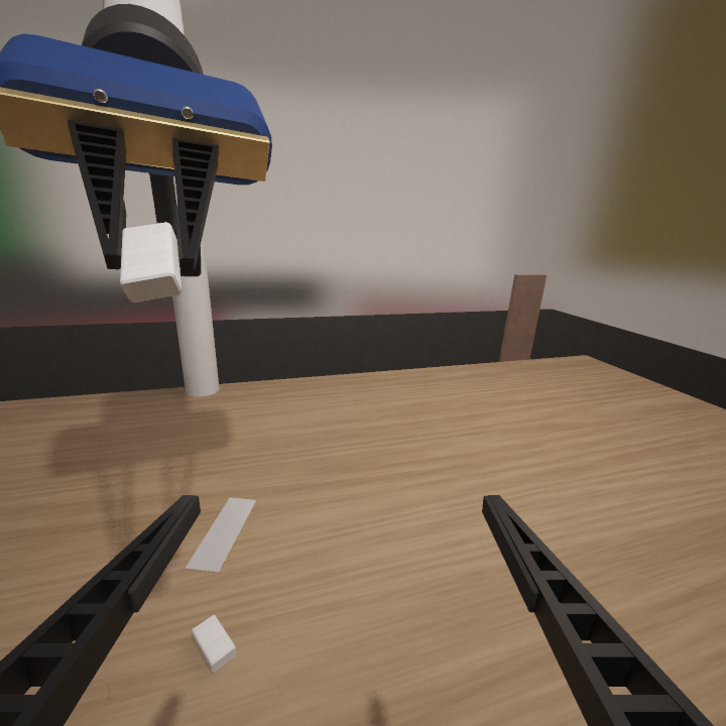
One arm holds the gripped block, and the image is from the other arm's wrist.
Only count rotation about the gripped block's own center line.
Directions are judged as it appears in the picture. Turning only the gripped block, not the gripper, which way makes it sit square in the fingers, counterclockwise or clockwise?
Clockwise
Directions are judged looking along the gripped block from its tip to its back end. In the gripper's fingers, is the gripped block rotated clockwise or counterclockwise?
Counterclockwise
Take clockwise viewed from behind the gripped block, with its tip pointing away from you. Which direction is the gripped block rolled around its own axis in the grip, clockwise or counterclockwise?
Clockwise
